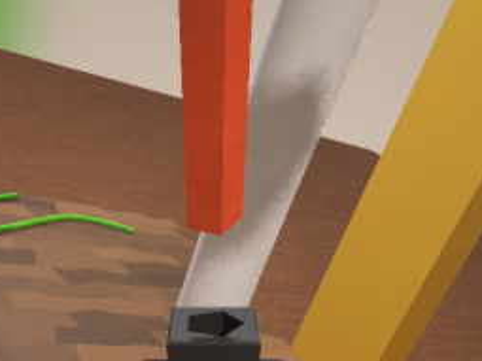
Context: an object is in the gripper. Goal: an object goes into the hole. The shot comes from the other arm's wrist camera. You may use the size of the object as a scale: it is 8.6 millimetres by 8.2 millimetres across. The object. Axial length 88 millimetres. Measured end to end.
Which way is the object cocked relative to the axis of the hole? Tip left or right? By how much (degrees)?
0°

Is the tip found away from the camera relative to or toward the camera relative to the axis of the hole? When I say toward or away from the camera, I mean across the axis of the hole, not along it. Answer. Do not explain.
Away

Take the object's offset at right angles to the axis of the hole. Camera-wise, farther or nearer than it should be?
Farther

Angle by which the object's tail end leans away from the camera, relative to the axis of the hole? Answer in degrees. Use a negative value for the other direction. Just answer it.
-21

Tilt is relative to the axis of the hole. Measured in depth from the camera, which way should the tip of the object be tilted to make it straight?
Toward the camera
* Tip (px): (212, 217)
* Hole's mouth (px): (213, 323)
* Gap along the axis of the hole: 15.4 mm
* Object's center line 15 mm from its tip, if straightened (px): (211, 105)
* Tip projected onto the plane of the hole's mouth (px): (212, 312)
